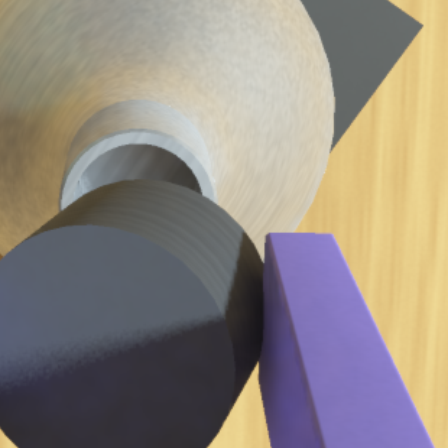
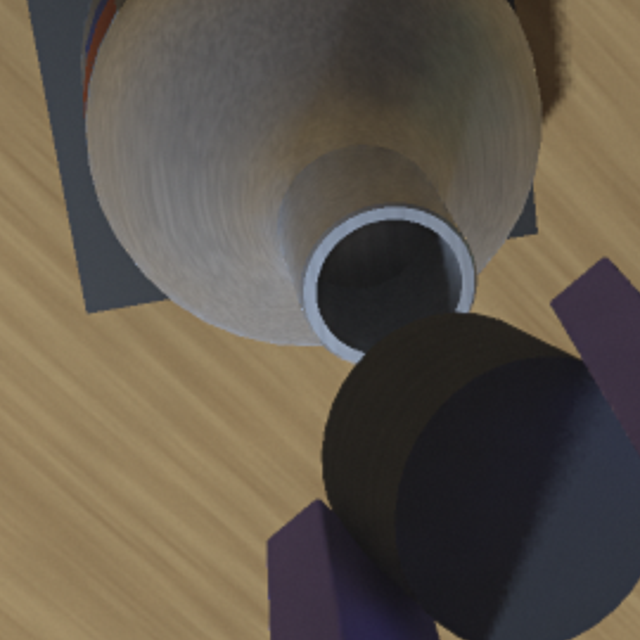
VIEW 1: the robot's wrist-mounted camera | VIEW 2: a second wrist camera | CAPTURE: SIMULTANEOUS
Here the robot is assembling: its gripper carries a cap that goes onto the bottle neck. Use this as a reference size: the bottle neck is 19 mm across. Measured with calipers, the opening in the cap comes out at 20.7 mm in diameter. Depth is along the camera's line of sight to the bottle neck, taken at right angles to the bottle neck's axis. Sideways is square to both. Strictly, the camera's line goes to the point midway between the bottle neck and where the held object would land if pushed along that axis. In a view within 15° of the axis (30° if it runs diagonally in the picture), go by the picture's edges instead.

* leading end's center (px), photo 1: [150, 299]
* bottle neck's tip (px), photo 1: [138, 207]
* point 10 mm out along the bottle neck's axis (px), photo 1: [138, 231]
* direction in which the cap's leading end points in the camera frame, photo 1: [0.29, -0.30, 0.91]
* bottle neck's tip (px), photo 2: [389, 288]
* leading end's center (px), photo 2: [447, 445]
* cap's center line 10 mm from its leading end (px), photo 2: [498, 480]
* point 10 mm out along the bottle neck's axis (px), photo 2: [408, 328]
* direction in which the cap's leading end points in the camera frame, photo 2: [-0.29, -0.10, 0.95]
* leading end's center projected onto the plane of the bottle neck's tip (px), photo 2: [379, 293]
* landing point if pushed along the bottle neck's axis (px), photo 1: [147, 210]

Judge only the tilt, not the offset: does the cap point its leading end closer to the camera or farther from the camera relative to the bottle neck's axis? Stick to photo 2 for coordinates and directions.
farther

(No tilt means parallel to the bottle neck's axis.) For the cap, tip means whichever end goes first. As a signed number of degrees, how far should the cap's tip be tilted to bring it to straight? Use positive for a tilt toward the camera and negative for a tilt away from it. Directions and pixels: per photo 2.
+5.6°

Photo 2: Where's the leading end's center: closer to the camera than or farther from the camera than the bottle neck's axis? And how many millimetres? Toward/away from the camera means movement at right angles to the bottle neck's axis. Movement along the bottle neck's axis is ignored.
0 mm

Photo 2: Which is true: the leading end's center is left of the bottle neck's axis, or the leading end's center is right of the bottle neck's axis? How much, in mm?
1 mm left

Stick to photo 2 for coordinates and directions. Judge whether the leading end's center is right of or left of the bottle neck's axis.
left

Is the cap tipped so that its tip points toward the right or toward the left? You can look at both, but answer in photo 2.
Its tip points toward the left.

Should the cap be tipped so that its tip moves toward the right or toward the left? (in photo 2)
Its tip should move toward the right.

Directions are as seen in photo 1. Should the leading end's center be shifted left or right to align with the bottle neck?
left

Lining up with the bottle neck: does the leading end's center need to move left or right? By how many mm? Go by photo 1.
1 mm left
